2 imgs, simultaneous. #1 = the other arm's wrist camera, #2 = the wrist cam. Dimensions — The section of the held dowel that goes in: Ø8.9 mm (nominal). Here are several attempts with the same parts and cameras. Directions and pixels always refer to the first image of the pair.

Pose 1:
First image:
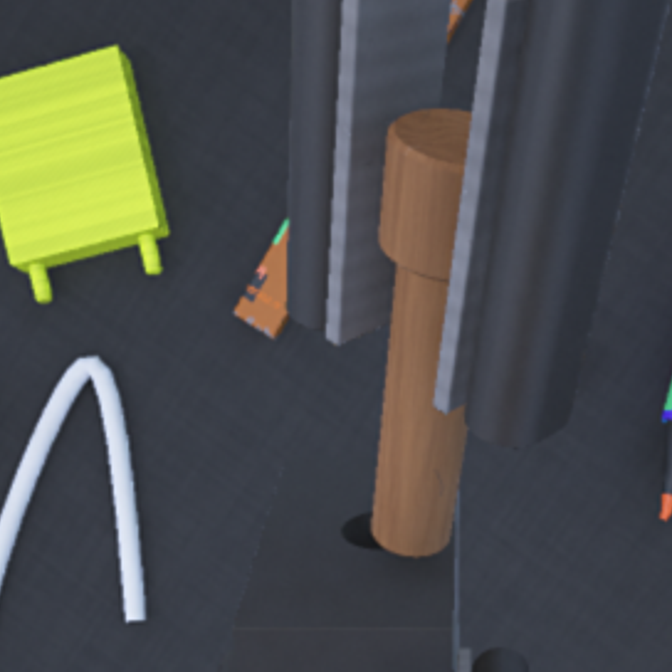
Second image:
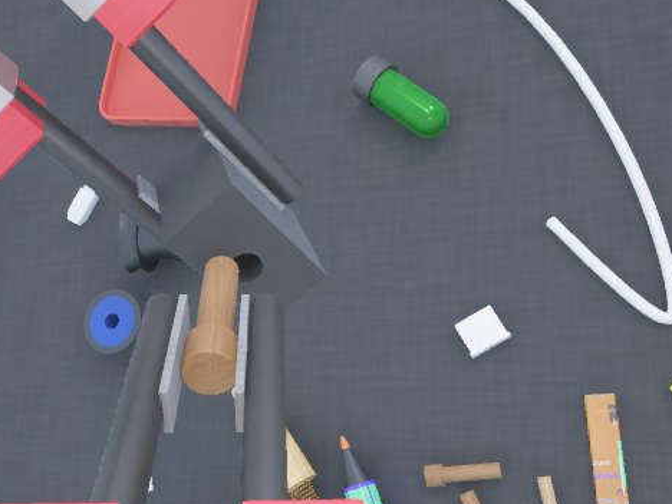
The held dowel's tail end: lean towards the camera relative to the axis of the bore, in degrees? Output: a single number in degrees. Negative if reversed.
11
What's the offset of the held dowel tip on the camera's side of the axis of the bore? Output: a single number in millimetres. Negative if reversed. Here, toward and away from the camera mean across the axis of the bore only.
6.7
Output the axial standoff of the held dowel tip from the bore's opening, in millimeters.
3.3

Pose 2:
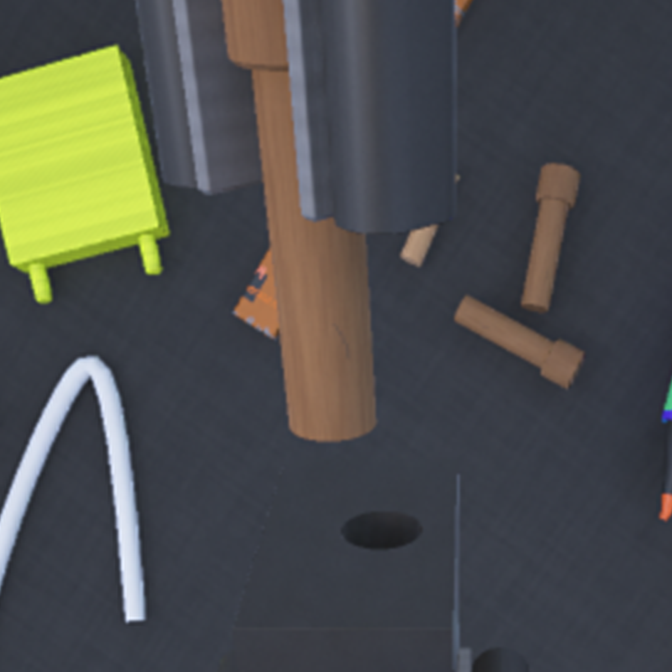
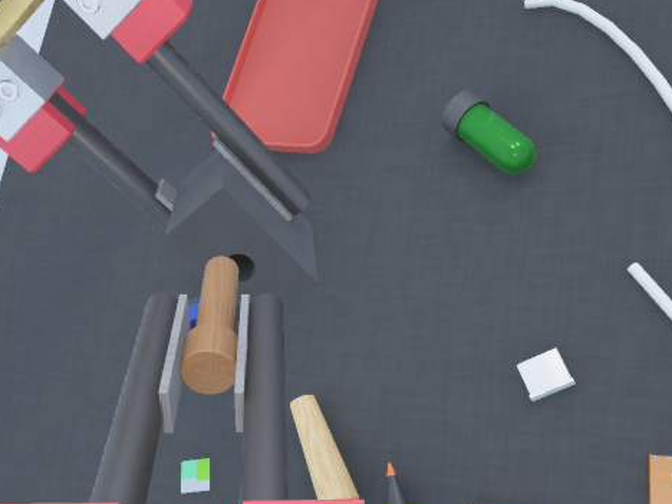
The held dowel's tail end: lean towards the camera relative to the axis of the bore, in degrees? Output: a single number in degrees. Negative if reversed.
0
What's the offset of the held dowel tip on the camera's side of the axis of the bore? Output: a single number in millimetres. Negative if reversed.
8.7
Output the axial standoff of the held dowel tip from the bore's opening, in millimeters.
17.2

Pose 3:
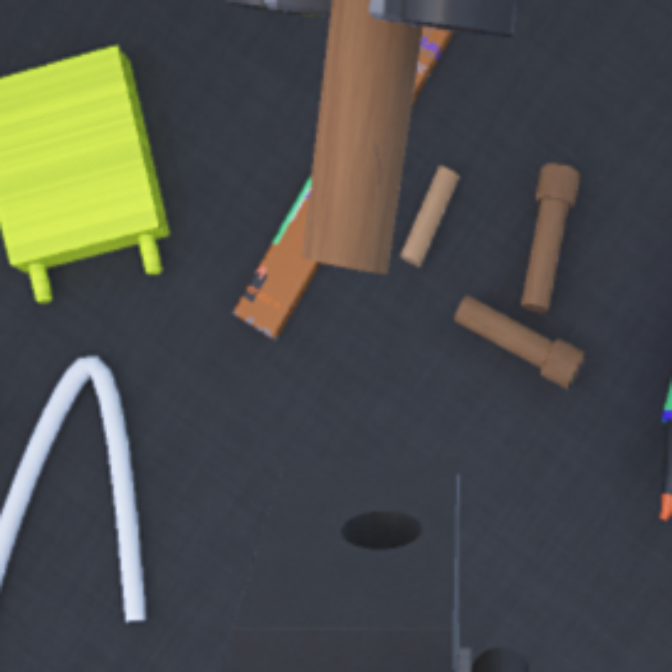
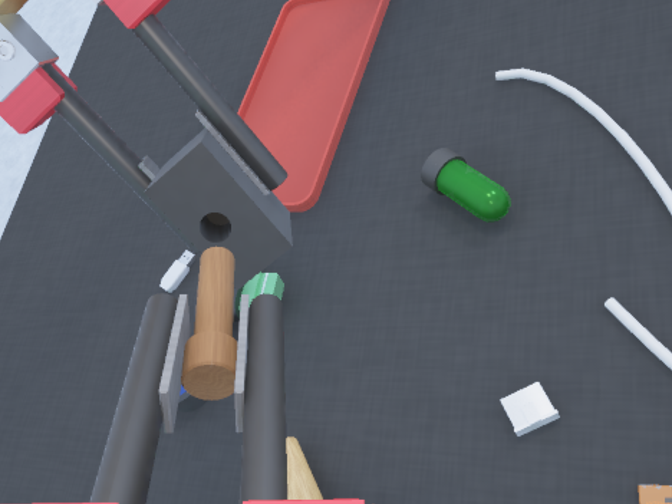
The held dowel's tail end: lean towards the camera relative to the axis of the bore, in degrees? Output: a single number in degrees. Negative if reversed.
-14
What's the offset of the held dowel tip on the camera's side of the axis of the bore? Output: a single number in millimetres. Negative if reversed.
-1.9
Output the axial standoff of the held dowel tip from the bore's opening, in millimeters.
29.9

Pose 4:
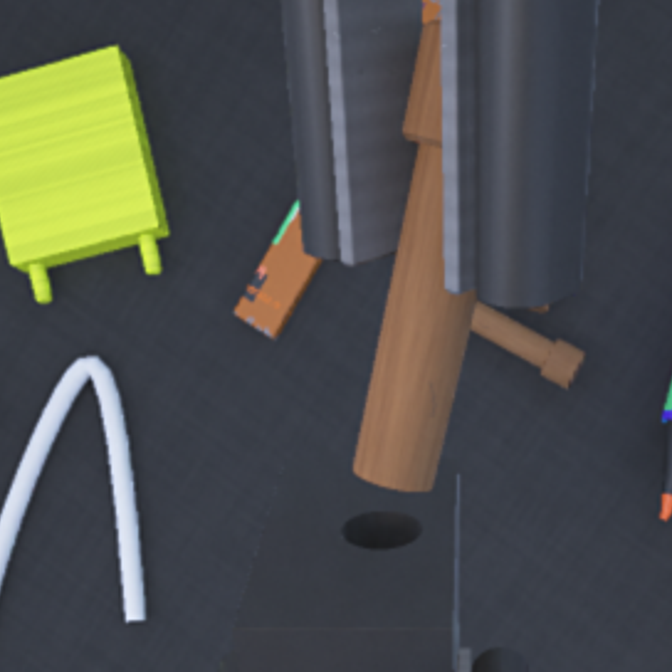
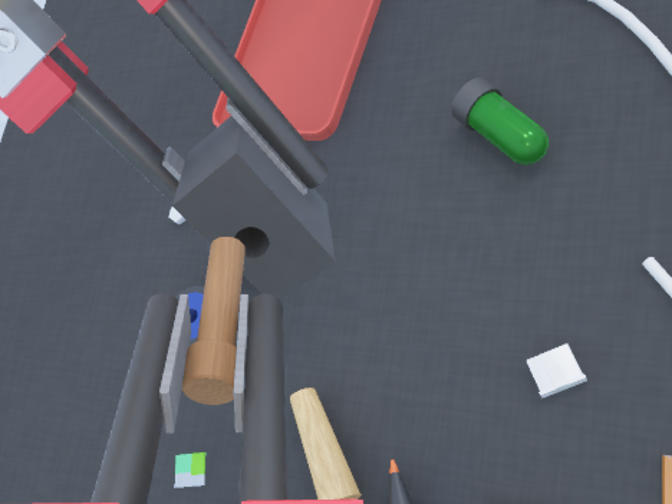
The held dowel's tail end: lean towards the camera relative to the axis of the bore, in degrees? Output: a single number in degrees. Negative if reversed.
-11
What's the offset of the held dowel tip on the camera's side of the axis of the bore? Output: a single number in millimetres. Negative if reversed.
6.5
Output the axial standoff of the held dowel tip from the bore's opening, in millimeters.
9.7

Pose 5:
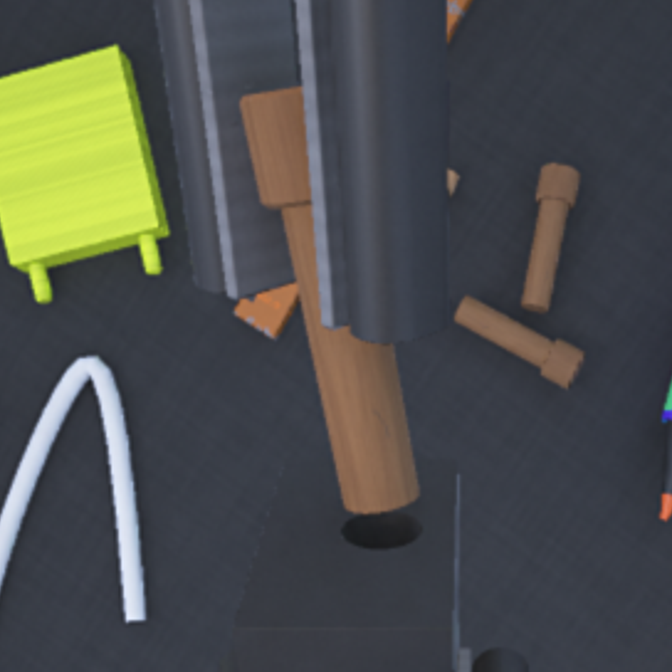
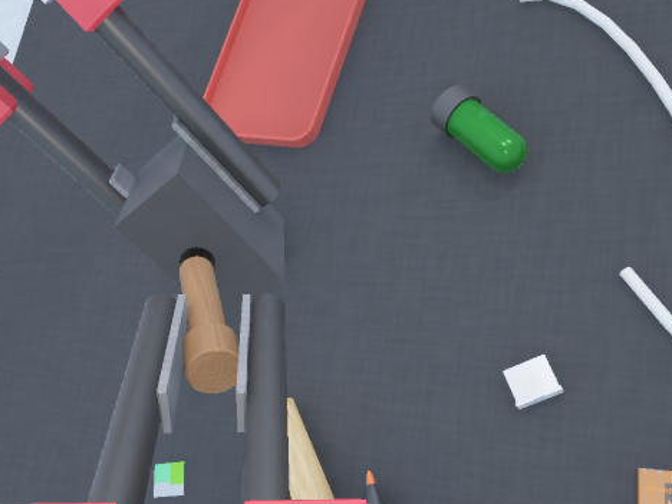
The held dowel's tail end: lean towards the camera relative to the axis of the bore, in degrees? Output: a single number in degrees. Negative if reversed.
-8
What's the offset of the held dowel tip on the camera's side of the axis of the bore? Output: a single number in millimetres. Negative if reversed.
-0.2
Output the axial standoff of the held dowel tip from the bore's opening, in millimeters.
3.9

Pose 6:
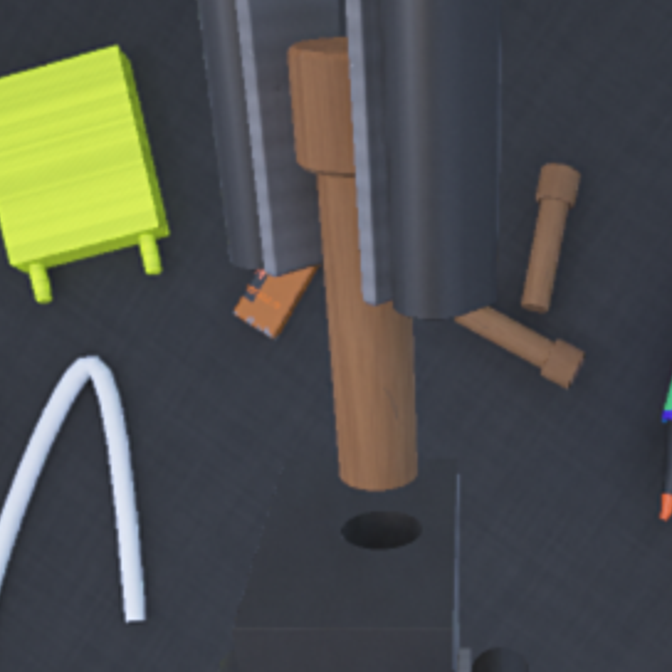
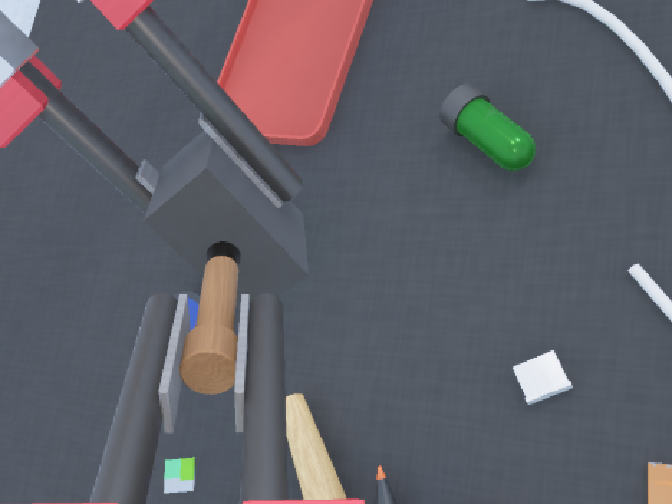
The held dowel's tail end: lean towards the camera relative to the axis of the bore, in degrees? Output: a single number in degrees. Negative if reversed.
0
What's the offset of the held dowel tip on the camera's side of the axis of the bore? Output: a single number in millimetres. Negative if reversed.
0.0
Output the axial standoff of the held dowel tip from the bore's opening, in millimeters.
7.3
